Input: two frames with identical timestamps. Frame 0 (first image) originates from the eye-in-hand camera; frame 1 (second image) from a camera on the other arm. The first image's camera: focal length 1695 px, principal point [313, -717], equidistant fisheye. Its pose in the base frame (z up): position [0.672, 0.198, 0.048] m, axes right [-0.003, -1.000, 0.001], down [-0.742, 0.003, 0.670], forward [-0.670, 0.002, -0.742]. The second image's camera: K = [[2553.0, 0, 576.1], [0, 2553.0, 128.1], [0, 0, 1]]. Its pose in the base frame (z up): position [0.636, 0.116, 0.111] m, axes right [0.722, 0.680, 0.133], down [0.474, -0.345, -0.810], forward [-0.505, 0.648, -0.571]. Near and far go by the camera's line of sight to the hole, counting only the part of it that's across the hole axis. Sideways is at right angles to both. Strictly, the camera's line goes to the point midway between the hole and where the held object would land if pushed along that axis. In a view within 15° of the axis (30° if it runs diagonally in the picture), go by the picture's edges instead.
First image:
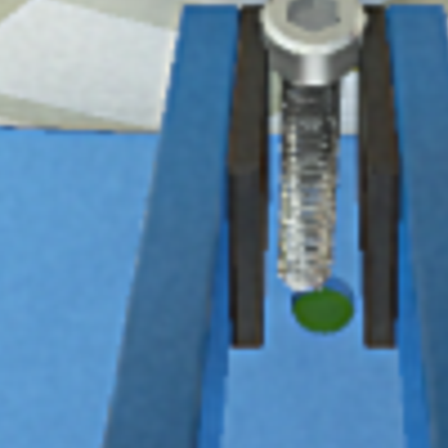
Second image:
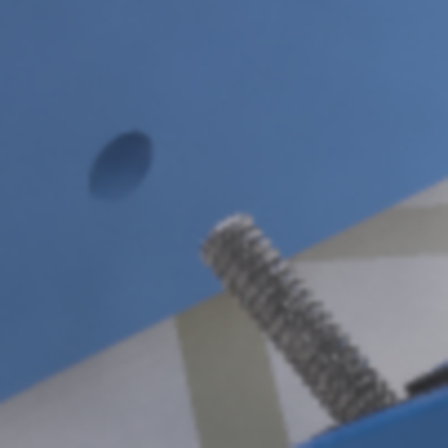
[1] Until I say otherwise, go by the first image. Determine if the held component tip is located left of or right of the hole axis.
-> left
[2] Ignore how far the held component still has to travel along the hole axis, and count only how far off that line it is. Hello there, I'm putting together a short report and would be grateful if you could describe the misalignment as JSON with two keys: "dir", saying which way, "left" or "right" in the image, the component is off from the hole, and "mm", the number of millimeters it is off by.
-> {"dir": "left", "mm": 1.3}
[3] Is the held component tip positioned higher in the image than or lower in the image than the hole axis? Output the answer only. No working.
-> higher
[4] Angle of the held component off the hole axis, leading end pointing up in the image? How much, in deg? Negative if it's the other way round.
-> -18
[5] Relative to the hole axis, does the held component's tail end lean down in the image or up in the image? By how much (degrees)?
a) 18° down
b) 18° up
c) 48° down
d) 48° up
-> b
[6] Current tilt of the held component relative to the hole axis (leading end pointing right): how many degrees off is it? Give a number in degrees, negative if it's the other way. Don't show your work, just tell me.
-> -1
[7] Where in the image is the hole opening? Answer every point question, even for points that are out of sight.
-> [323, 304]
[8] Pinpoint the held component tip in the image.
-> [305, 270]
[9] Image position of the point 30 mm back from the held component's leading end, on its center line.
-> [313, 14]
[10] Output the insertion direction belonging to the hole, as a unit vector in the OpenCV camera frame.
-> [0.00, 0.74, 0.67]
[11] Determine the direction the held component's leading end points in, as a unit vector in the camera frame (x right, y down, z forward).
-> [-0.02, 0.91, 0.41]
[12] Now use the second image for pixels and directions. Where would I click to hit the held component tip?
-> [223, 234]
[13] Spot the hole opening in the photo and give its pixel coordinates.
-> [121, 167]
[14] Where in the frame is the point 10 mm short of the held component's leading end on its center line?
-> [323, 356]
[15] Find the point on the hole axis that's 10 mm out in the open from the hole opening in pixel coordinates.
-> [227, 248]
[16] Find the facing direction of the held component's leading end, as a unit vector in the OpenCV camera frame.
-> [-0.63, -0.70, 0.32]
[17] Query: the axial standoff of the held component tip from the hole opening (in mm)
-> 8.2 mm
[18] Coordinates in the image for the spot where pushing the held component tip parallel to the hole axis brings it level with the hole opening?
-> [137, 169]
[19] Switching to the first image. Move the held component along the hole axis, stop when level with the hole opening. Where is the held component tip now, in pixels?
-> [306, 296]
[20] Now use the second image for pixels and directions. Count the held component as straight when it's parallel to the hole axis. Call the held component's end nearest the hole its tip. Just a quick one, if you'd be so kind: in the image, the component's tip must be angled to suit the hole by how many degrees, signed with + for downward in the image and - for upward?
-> +12°
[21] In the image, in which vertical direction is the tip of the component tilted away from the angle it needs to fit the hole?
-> Up
